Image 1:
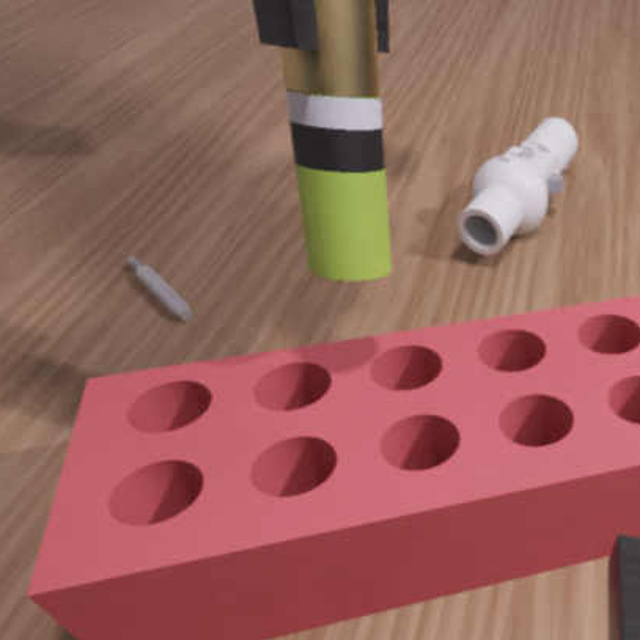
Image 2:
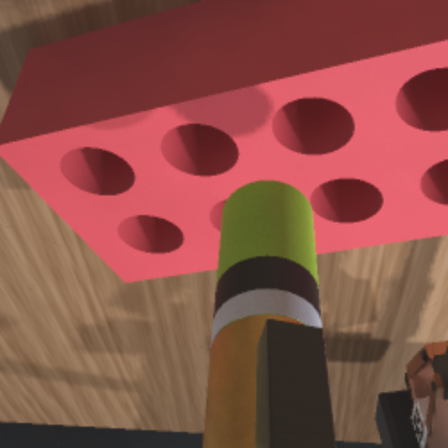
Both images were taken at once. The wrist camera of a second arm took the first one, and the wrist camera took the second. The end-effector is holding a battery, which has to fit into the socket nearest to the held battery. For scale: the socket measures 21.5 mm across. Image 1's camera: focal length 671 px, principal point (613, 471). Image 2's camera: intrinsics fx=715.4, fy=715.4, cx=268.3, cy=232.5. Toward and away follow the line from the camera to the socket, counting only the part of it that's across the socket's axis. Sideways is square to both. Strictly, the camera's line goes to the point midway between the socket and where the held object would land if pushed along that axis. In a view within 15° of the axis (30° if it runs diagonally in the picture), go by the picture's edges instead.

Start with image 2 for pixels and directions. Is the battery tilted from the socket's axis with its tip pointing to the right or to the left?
Left

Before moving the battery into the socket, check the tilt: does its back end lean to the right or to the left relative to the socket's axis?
Right

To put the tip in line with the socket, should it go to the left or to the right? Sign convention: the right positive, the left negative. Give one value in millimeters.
9.9

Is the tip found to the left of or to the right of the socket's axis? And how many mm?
Left, 9.9 mm

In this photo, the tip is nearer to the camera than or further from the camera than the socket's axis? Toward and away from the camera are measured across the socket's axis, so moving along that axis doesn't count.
Nearer

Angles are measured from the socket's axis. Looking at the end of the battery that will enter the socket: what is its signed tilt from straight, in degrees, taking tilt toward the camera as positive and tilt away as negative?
-16°

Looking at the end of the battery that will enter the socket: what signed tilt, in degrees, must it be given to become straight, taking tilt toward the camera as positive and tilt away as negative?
16°
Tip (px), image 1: (350, 269)
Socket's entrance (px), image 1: (406, 367)
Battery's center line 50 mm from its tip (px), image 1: (329, 52)
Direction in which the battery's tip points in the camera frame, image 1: [-0.11, 0.84, 0.53]
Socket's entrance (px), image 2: (313, 127)
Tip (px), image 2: (267, 216)
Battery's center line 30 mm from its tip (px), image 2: (267, 308)
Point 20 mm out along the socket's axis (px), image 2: (310, 187)
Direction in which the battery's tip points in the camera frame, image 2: [0.00, -0.62, 0.78]
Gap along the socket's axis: 31.1 mm
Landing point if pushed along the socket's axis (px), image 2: (275, 119)
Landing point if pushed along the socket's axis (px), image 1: (376, 360)

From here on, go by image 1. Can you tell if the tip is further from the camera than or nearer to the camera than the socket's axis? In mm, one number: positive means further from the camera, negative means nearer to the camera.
6.2

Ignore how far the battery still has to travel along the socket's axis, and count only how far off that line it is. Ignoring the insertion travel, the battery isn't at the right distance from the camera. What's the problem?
It's too far from the camera.
